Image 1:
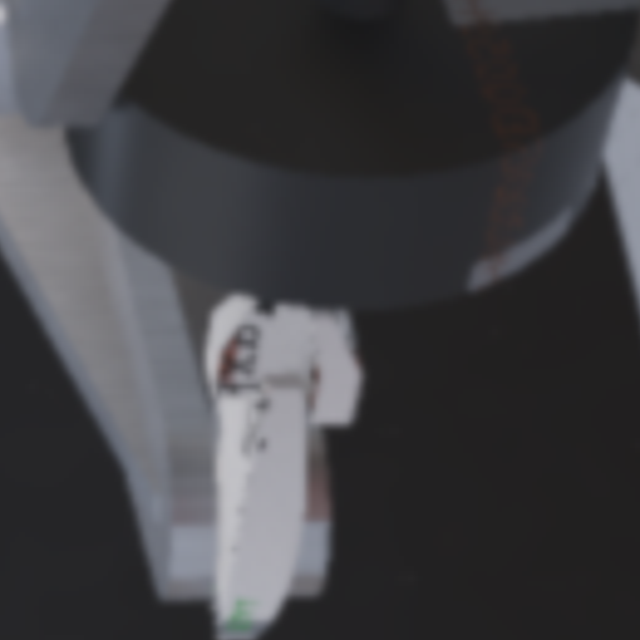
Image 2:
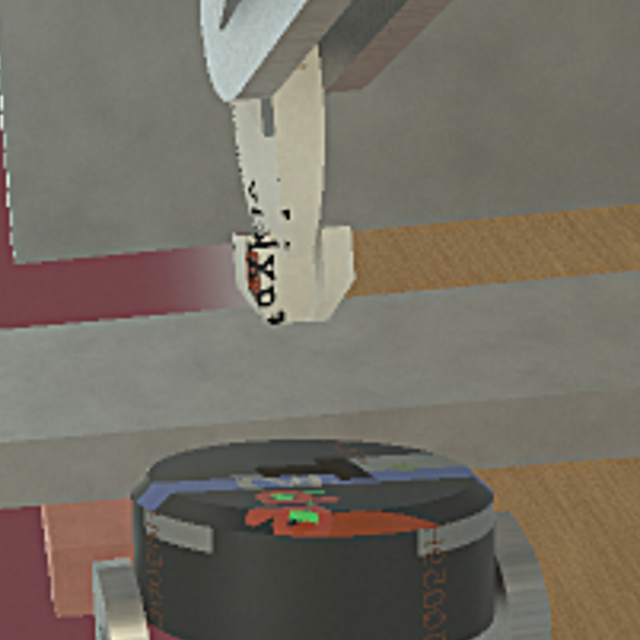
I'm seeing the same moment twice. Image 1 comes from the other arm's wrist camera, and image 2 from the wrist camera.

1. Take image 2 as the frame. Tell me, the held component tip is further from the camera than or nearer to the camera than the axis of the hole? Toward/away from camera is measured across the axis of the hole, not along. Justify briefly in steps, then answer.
Image 2: tip at [293, 321], hole at [309, 469]
Image 1: tip at [290, 291], hole at [336, 142]
Let g be the gap along the axis, d the offset away from image 2's camera, and s the offset to the right in image 2
s ≈ -1.5 mm
In image 2 it looks 17.4 mm out along the axis: 0.97 g + 0.23 d = 17.4
In image 1 it looks -1.8 mm across the axis (right is positive): 0.55 d + 0.84 s = -1.8
Solving: g = 18.2 mm, d = -1.0 mm
=> Nearer

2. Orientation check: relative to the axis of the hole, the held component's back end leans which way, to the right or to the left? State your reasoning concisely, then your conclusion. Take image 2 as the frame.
Tip at [293, 321]
20 mm back along its center line: [279, 150]
If it were straight, that would be at [289, 150]
The difference has a component of 10.1 px to the left
At about 8.99 px/mm, that's 10.1 / 8.99 = 1.1 mm
Its back end leans asin(1.1 / 20) = 3° that way, so its tip points to the right
=> Left

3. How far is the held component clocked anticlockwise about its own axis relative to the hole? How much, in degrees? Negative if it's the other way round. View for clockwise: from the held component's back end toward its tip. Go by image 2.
3
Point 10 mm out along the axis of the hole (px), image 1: [322, 229]
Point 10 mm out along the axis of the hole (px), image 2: [307, 387]
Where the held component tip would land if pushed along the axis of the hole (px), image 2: [296, 471]
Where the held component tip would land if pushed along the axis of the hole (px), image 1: [312, 138]

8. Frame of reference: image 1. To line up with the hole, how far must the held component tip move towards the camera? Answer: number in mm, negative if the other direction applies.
0.1

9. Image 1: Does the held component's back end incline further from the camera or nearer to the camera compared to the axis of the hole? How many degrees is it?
Nearer, 3 degrees

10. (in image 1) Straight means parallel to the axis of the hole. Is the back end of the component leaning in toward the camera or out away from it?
toward

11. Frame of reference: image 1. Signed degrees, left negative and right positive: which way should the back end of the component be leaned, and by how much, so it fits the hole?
+2°

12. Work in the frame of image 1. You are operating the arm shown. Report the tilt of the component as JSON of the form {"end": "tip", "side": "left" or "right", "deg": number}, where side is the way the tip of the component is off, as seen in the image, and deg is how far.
{"end": "tip", "side": "right", "deg": 2}
